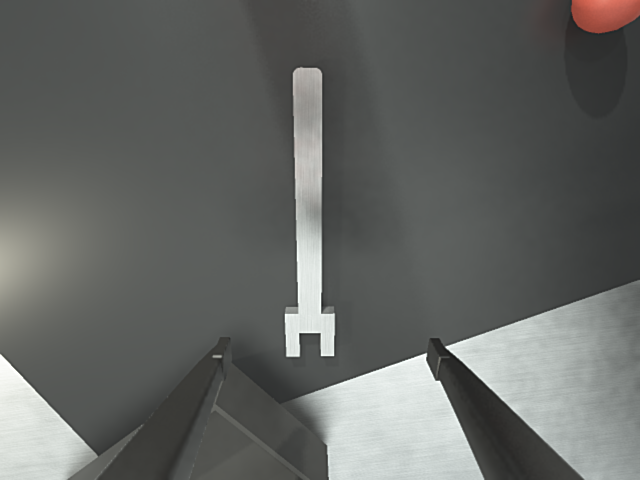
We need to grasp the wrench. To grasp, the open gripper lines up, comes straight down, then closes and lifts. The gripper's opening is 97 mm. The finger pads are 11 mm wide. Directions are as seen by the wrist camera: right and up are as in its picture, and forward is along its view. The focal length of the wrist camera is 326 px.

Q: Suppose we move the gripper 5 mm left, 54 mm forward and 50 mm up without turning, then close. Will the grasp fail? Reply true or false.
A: false

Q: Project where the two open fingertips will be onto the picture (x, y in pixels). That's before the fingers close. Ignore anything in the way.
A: (246, 245) and (393, 246)
